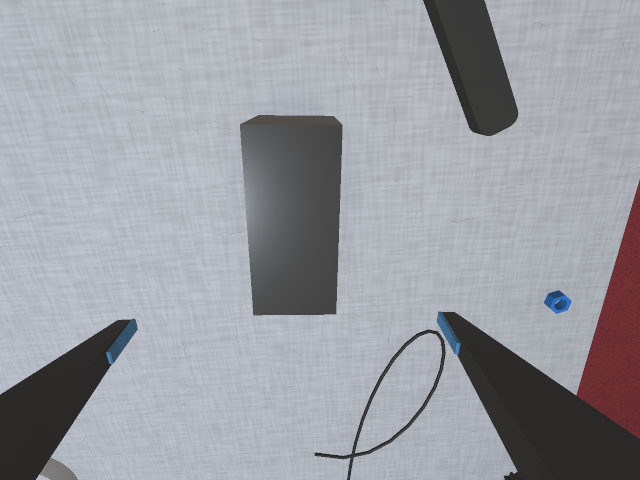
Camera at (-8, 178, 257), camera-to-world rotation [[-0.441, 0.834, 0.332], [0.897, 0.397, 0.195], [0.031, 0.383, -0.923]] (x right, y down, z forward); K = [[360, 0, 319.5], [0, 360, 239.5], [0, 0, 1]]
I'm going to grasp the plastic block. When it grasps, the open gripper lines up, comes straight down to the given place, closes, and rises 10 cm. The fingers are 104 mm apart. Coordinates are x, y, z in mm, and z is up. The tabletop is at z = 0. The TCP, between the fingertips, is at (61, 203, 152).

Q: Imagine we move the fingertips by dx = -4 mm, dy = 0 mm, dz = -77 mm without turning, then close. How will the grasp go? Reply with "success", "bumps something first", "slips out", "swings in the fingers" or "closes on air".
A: closes on air
